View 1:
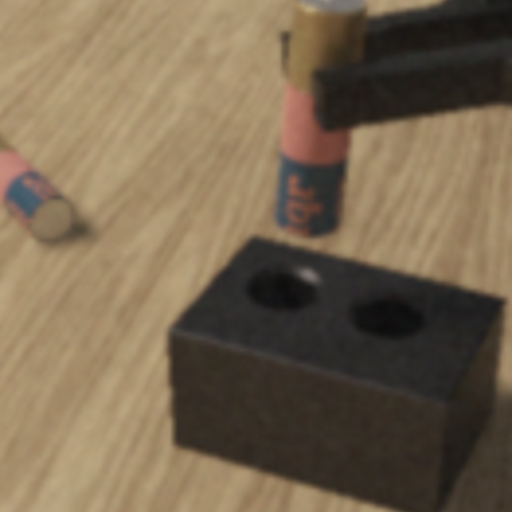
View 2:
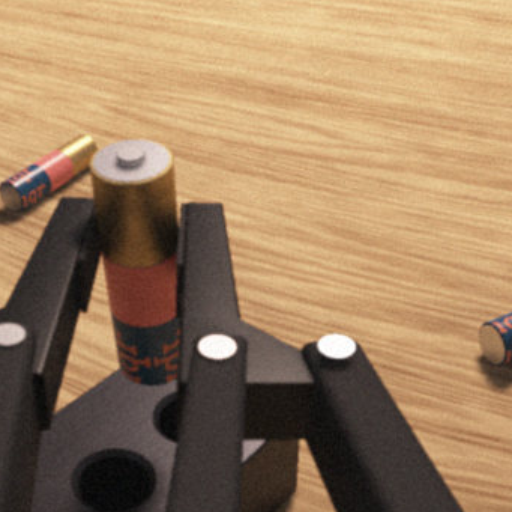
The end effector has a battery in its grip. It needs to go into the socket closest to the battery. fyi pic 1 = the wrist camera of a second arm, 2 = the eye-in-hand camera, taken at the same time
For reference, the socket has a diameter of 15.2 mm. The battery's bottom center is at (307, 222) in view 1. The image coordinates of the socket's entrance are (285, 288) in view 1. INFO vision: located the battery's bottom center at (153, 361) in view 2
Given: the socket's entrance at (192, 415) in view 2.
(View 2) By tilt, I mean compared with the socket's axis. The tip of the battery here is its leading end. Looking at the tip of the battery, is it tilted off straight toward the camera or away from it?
Away

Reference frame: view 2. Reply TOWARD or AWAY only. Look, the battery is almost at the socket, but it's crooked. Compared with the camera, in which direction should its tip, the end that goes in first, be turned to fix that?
TOWARD

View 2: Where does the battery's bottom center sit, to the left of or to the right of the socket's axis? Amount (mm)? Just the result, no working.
left, 7 mm

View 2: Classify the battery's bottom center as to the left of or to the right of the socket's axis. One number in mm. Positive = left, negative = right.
7

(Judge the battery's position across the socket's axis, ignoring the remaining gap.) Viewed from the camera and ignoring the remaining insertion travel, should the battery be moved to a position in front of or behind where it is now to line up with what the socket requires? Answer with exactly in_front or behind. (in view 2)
behind

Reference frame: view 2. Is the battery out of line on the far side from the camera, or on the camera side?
On the camera side, 2 mm.

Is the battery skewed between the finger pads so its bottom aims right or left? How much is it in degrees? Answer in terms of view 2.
right, 3°
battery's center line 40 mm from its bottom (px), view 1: (326, 46)
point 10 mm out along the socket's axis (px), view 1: (285, 249)
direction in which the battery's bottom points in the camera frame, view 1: [-0.13, 0.78, 0.61]
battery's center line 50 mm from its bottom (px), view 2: (131, 159)
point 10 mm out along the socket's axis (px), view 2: (189, 386)
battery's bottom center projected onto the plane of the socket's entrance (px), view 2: (161, 425)
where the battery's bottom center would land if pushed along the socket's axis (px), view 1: (306, 302)
